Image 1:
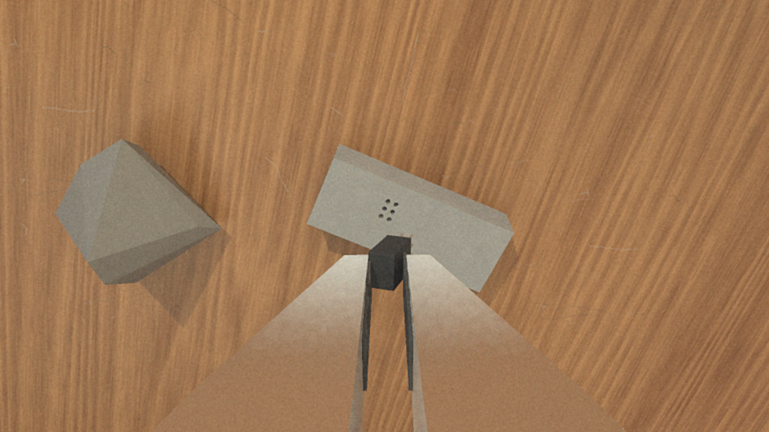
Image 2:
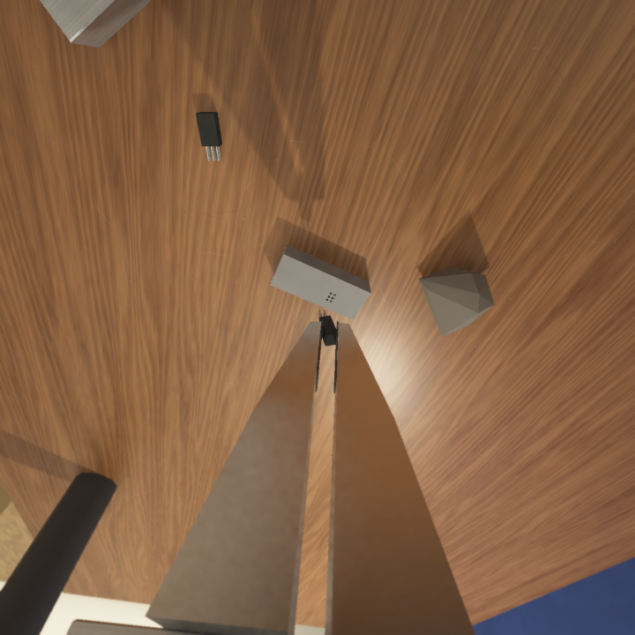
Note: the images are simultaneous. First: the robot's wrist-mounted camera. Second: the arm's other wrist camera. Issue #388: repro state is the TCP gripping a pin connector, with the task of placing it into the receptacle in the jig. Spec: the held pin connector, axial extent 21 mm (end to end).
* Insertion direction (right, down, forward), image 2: [0.04, -0.58, 0.82]
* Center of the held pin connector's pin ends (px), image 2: [321, 313]
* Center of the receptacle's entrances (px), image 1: [388, 210]
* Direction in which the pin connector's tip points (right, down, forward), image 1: [0.32, -0.25, 0.91]
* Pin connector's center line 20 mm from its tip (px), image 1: [381, 270]
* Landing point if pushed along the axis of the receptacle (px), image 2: [322, 295]
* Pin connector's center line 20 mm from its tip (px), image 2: [331, 339]
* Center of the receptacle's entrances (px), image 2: [330, 297]
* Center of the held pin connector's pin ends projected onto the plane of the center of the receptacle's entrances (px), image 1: [406, 214]
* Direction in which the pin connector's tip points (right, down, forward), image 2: [-0.25, -0.67, 0.70]
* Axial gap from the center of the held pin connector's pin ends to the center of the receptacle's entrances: 0.0196 m
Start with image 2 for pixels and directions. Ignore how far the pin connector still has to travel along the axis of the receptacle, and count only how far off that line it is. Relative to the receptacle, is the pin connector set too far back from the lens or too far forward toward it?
Too far forward toward the lens, 1.4 mm.
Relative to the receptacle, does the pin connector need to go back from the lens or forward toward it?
Back from the lens, 1.4 mm.
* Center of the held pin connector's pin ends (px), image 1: [406, 244]
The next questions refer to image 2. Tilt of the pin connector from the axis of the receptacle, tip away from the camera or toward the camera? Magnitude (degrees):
Toward, 8 degrees
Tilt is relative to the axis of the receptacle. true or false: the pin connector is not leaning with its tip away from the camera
true
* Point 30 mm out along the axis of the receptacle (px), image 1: [385, 258]
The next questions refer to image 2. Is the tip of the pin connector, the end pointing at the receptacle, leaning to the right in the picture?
No
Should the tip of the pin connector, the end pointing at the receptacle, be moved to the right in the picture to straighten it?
Yes
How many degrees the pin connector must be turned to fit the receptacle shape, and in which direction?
24° clockwise
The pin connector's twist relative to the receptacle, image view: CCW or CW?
CCW
